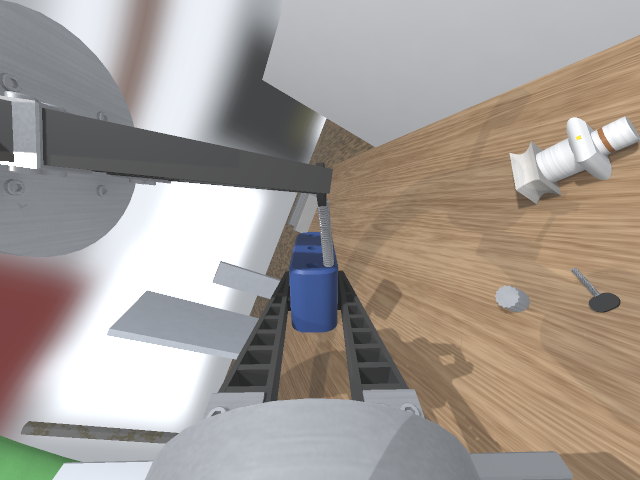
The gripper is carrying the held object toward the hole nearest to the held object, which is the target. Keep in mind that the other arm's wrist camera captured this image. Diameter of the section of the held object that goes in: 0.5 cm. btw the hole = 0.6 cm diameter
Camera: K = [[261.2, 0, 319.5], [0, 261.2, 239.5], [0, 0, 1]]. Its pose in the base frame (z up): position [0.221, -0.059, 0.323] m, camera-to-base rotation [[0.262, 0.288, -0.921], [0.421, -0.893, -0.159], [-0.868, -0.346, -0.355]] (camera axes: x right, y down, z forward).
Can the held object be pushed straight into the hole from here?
Not yet. Tilt the held object's tail end 5° right and 14° to the far side, pivoting on its tip. Move the held object 7.5 mm left. Then slide it straight in.
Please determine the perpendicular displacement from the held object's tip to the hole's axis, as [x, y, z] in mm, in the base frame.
[-1.9, -3.2, 6.5]
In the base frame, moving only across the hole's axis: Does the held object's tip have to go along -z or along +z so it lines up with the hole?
+z
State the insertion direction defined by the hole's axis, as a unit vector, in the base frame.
[0.00, -0.90, -0.44]
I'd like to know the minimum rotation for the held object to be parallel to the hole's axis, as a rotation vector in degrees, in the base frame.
[-8, -5, 11]
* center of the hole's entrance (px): [312, 265]
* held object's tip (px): [328, 264]
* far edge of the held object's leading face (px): [328, 261]
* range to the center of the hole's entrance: 12.0 cm
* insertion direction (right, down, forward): [0.01, 0.95, 0.30]
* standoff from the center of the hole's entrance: 0.7 mm
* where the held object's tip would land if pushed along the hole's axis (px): [328, 265]
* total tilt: 15°
